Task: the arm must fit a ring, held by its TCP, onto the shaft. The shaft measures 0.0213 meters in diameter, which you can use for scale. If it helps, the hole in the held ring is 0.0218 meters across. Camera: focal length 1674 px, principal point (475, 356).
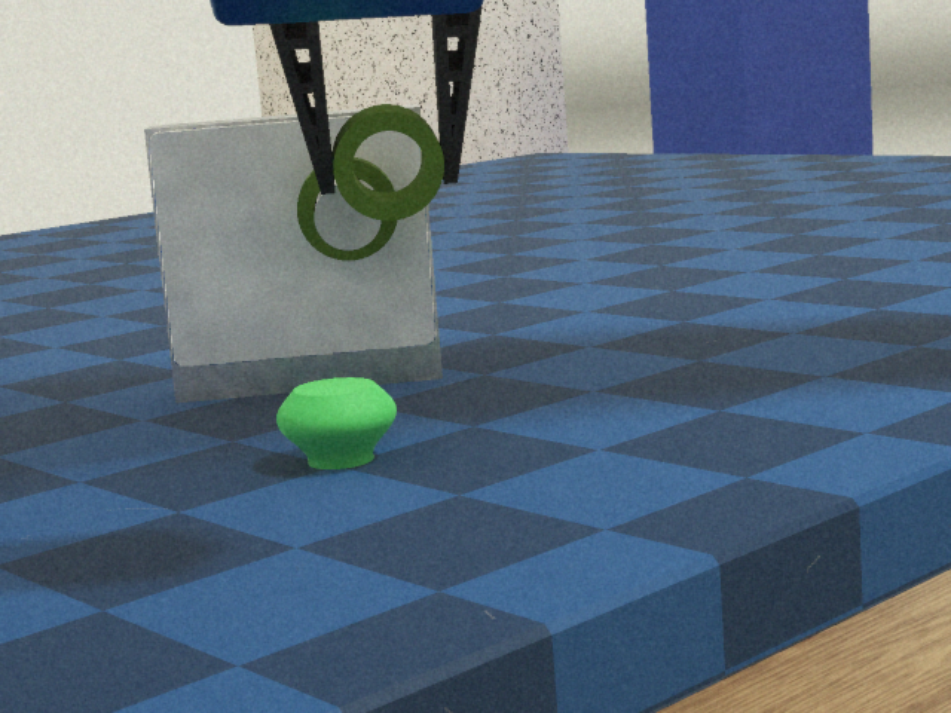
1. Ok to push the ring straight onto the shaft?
Not yet. Tilt the ring's rear end 3° to the left and 8° toward the top of the picture, pivoting on its leading end. Shift the ring 12.0 mm to the left and 19.4 mm toward the bottom of the picture. Then slide it straight on.
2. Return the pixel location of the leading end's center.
(386, 157)
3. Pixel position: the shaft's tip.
(347, 217)
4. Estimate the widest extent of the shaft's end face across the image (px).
67 px
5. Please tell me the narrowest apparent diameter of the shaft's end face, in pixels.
66 px
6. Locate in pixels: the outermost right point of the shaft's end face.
(381, 216)
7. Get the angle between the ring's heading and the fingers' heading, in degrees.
75°
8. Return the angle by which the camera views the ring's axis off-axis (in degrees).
13°
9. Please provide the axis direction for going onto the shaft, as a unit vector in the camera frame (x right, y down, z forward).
[-0.08, -0.19, 0.98]
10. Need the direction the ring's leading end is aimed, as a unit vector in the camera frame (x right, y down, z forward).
[-0.12, -0.32, 0.94]
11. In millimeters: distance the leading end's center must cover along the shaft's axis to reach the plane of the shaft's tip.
Hard to tell from nearly end-on: about 0 to 30 mm. A look from the side would help.
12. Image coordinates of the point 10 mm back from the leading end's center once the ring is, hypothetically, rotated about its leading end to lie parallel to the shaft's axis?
(386, 160)
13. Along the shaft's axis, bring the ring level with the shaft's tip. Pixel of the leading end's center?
(385, 154)
